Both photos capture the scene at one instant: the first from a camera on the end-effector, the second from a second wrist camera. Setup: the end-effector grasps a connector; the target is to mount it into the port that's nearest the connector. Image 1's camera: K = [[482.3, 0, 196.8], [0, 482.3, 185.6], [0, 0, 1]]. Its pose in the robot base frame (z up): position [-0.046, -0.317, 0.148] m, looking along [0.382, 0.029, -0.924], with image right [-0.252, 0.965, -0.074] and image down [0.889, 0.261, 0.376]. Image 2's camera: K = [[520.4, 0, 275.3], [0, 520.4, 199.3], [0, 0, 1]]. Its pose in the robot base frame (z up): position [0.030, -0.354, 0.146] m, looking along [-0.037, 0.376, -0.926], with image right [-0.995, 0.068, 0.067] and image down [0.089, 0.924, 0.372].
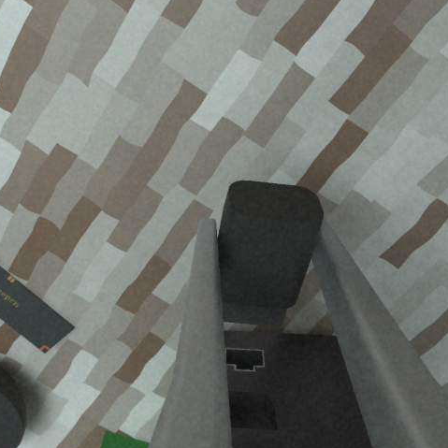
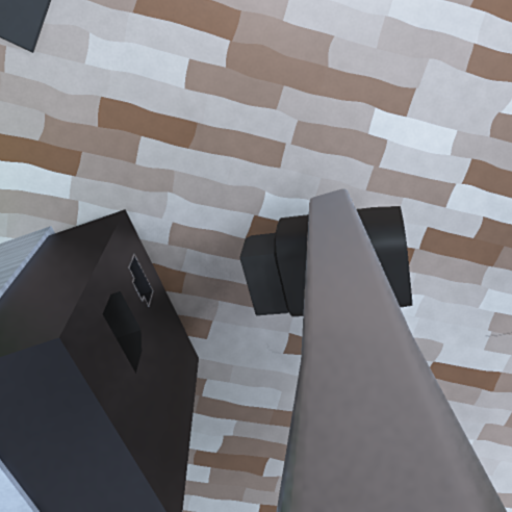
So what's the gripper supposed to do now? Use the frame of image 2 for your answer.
Swing the connector's rear end 12 degrees up in the image and 6 degrees away from the camera, pivoting on its leading end. Turn it 4 degrees clockwise, as seen from its rear end. Shift the connector 3.3 mm down in the image and 5.1 mm towards the camera. Then push it straight in.
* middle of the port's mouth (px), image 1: (245, 409)
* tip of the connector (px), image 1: (247, 306)
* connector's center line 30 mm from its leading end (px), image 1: (269, 223)
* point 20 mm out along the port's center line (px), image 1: (248, 355)
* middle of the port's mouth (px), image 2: (125, 327)
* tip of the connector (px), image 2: (251, 270)
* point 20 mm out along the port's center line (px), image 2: (204, 301)
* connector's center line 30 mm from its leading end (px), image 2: (375, 258)
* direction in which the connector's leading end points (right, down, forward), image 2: [-0.97, 0.12, 0.19]
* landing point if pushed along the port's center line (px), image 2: (129, 311)
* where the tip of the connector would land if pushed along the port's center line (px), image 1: (244, 393)
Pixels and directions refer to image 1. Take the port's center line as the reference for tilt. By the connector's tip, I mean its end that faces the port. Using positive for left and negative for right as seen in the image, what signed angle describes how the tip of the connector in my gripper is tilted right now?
8°
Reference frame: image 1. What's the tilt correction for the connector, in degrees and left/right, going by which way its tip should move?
8° right
